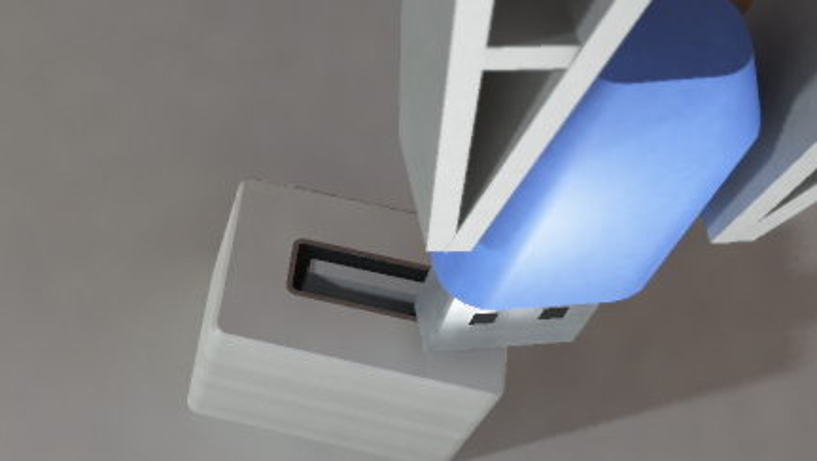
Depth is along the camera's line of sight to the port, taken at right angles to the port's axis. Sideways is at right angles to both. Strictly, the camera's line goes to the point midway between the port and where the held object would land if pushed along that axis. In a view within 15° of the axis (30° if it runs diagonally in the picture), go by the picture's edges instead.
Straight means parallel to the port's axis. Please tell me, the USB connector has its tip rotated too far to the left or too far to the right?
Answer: Too far to the right.
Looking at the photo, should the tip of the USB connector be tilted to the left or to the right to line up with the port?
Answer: To the left.
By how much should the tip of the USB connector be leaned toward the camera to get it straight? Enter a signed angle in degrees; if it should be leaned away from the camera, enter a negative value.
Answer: 4°
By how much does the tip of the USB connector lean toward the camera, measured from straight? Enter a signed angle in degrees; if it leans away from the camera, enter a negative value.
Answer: -4°
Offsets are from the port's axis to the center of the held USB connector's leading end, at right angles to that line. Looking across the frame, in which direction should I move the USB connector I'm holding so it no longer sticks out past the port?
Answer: To the left.
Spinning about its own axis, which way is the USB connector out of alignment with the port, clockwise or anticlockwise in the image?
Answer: It's out anticlockwise.
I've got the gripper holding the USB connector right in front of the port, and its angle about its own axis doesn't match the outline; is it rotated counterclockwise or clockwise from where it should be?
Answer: It's rotated 17° counterclockwise from where it should be.
